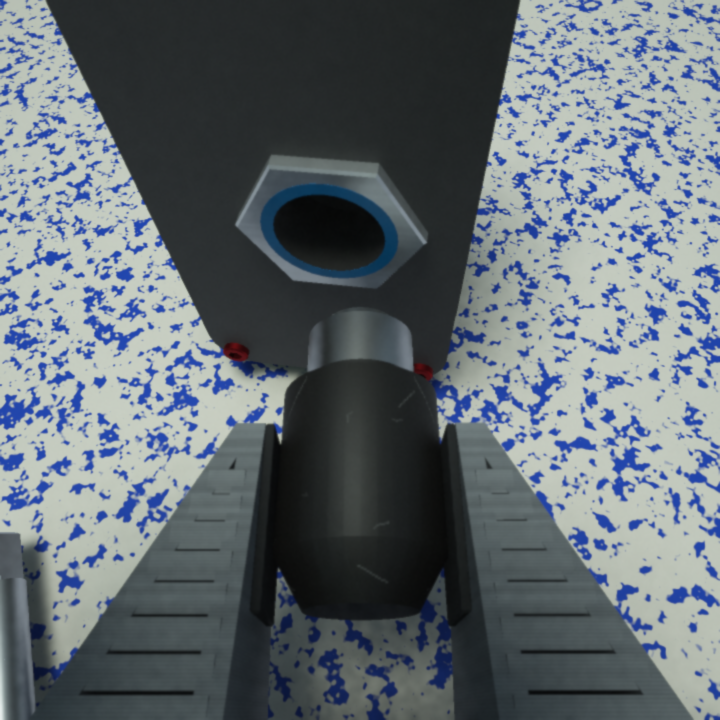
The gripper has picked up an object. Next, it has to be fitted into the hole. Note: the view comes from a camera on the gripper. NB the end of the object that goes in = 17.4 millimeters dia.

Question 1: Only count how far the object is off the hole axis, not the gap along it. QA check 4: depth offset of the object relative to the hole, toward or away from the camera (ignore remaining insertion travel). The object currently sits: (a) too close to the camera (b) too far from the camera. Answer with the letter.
b
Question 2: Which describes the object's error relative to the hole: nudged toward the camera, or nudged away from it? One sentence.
It's nudged away from the camera.
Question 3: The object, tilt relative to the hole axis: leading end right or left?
Left
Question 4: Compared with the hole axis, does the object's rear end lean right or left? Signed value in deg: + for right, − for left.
8
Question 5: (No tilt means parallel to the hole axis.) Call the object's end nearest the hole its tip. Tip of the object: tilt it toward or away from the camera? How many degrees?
Toward, 3°
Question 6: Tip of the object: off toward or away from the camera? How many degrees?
Away, 3°
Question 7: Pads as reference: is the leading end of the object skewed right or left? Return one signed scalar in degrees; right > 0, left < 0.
0
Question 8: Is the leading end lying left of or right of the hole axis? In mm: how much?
Right, 8 mm
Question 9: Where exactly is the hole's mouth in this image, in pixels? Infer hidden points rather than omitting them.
(329, 235)
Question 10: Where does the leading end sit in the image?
(360, 327)
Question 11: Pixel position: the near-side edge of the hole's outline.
(334, 195)
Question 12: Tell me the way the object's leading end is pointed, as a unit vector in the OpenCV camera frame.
[0.00, -0.86, 0.51]
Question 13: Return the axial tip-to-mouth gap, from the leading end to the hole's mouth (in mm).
8 mm
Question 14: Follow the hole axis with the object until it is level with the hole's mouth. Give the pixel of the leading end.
(367, 288)
